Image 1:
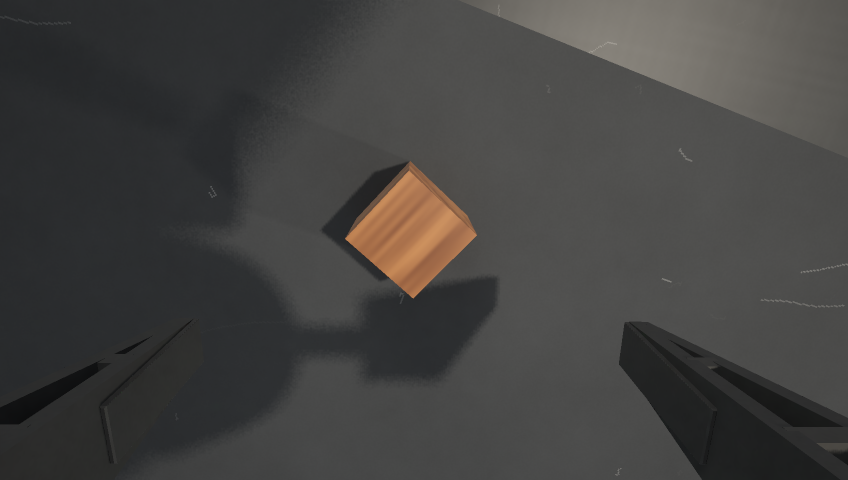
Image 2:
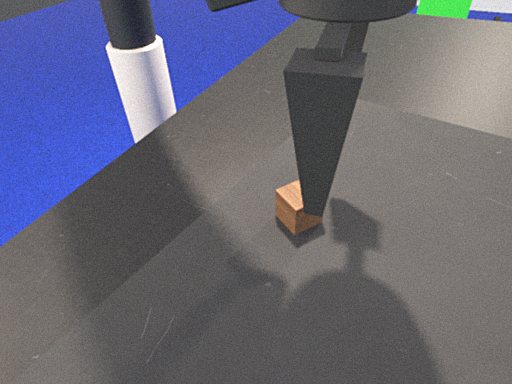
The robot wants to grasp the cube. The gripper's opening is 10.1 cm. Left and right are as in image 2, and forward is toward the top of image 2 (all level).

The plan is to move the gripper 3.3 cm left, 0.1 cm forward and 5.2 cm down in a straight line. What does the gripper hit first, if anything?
Nothing
